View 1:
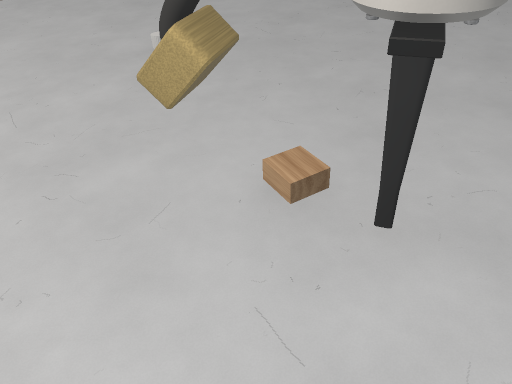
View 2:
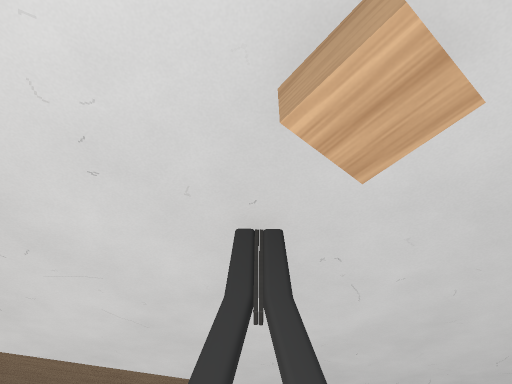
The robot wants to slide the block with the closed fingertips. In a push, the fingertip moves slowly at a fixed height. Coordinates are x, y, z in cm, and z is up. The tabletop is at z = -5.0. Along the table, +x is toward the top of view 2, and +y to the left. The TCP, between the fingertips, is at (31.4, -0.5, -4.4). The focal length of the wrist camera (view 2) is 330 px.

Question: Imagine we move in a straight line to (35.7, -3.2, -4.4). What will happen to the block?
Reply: It slides, and turns counterclockwise by about 20° (seen from above).

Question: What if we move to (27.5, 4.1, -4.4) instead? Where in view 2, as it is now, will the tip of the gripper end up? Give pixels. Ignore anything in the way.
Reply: (155, 287)

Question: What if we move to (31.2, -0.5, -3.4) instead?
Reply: (257, 262)
